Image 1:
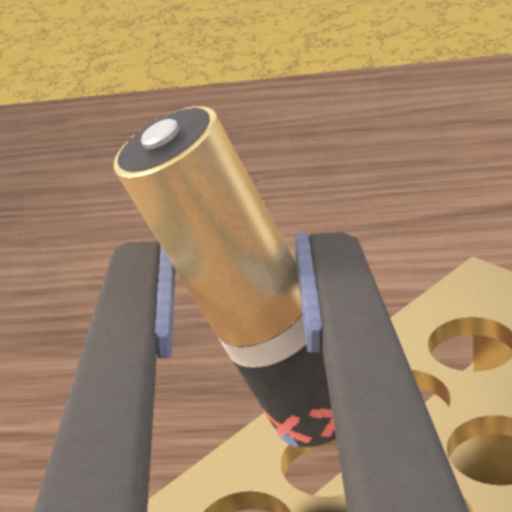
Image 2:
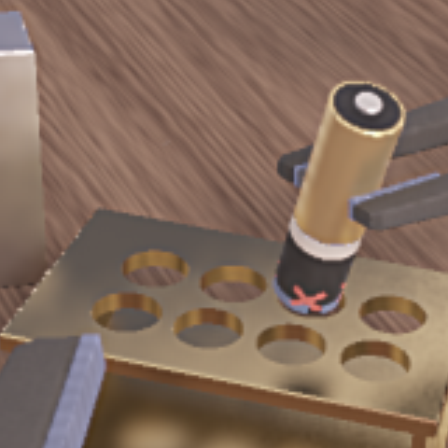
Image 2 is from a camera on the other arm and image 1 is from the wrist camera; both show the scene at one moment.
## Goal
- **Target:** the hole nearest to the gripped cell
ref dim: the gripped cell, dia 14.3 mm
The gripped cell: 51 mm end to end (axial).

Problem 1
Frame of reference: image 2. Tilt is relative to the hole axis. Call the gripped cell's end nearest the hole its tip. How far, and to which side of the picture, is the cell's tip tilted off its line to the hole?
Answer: 9.9° to the left
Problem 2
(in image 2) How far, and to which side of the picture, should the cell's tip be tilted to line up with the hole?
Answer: 9.9° to the right
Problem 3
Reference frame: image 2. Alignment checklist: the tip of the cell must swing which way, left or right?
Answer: right
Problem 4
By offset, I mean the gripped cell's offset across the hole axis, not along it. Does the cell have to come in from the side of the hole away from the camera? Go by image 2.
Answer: Yes
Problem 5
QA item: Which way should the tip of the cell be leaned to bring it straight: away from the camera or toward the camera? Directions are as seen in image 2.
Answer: The tip should be leaned 13.9° toward the camera.
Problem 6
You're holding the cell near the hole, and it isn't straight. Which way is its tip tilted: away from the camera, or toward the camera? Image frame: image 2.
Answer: away
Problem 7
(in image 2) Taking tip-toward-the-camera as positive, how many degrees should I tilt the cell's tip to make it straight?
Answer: 13.9 degrees
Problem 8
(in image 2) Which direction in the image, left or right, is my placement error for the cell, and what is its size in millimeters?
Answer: Right, 2.4 mm
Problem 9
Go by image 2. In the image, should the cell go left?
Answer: Yes
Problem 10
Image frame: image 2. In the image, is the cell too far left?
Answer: No
